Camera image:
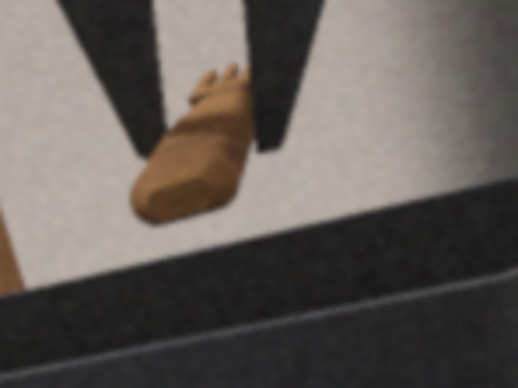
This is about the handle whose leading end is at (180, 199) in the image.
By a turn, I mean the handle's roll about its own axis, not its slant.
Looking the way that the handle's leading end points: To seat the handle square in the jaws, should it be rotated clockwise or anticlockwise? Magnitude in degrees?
anticlockwise, 11°
